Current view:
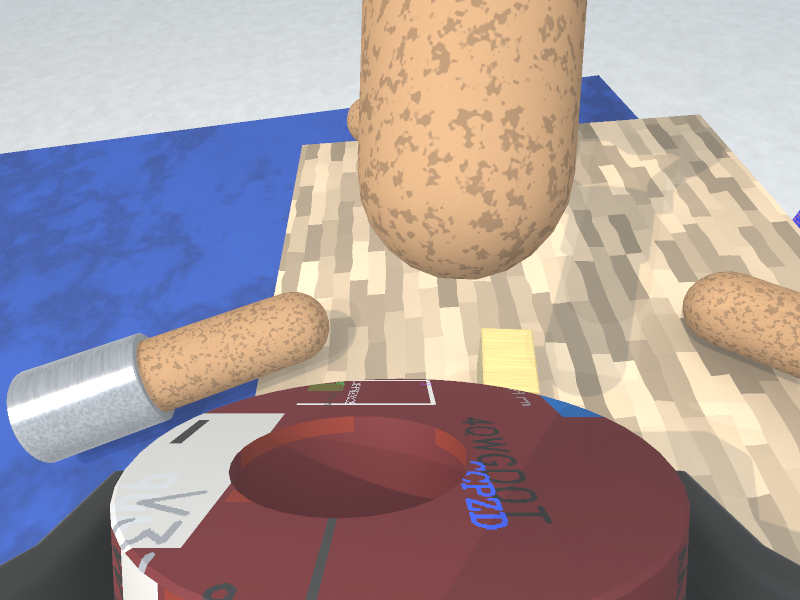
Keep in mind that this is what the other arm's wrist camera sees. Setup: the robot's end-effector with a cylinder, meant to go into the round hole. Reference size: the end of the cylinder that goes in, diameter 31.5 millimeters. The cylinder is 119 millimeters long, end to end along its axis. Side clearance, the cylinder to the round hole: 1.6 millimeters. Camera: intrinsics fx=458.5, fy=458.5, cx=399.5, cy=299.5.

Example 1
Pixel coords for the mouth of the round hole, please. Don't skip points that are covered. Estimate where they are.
(352, 454)
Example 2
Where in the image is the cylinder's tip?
(457, 278)
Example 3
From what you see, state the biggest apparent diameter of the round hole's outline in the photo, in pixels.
241
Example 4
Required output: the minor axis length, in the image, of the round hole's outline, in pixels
101
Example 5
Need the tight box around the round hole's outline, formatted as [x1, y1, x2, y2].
[229, 416, 469, 517]
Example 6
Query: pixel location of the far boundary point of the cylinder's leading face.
(455, 277)
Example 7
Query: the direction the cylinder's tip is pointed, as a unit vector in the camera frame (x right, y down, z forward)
[-0.04, 1.00, 0.09]
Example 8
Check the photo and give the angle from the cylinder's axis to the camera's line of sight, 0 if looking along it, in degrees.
88
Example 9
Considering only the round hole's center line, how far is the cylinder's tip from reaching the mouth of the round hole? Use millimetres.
26.1 mm
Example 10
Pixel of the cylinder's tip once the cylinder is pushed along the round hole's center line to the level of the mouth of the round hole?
(456, 444)
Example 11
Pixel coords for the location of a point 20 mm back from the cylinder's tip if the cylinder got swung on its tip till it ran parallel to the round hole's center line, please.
(459, 144)
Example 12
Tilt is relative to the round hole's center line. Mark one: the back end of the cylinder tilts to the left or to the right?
right
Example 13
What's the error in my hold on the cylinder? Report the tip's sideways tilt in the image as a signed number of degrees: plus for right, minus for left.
-2°
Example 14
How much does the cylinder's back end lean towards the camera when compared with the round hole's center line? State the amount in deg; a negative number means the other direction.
1
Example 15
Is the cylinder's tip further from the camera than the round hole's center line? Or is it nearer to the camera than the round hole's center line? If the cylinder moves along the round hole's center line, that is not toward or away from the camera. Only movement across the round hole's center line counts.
further
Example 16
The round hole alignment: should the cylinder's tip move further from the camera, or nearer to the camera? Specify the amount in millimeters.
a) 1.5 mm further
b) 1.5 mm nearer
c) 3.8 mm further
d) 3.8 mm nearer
d
